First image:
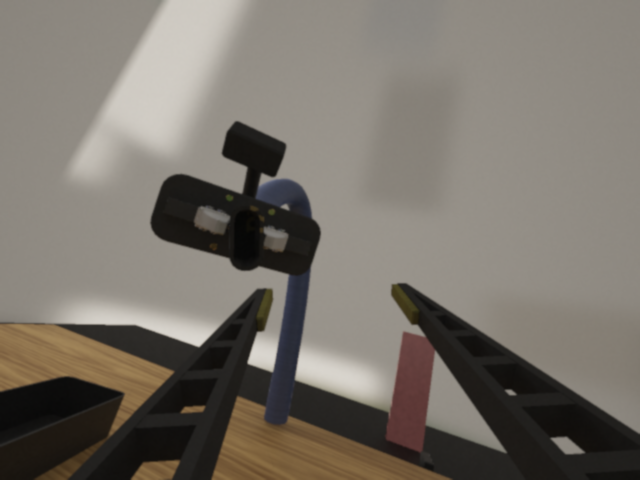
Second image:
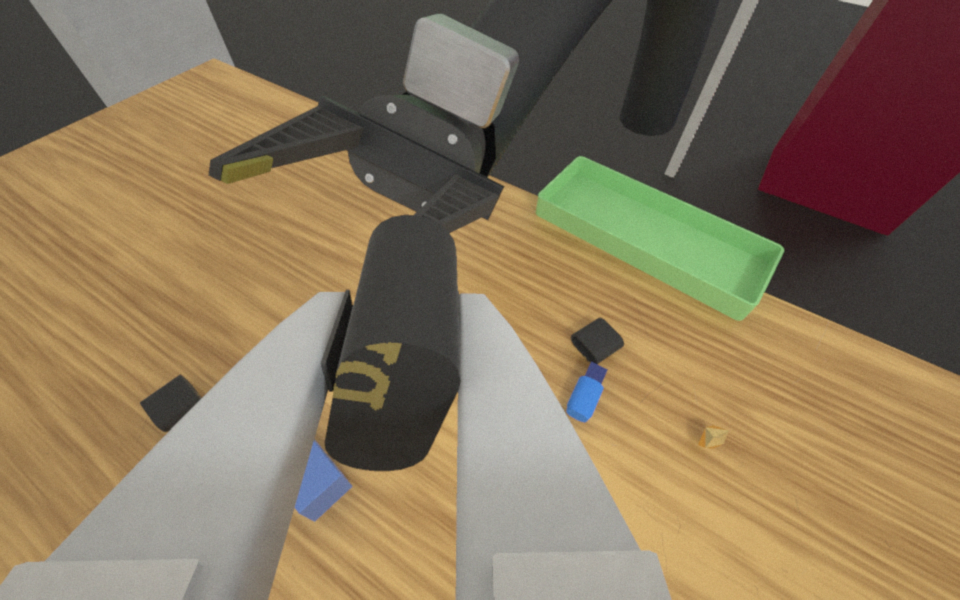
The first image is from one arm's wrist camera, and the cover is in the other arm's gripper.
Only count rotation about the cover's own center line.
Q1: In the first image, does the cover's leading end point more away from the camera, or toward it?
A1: toward

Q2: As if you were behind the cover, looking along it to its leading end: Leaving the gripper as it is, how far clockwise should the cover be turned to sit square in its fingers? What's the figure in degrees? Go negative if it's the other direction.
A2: -16

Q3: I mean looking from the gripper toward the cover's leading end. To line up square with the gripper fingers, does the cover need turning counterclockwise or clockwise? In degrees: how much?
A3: counterclockwise, 16°

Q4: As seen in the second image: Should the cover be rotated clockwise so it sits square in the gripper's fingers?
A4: no
